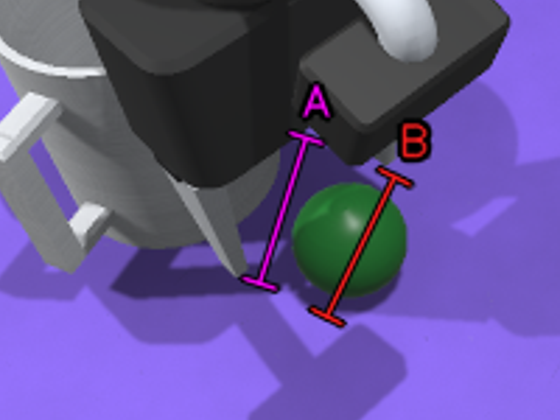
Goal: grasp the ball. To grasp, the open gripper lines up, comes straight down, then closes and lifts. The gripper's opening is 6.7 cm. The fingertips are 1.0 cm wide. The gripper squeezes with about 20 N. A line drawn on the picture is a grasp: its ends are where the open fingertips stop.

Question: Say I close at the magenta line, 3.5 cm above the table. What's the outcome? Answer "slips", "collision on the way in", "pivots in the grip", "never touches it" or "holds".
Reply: never touches it
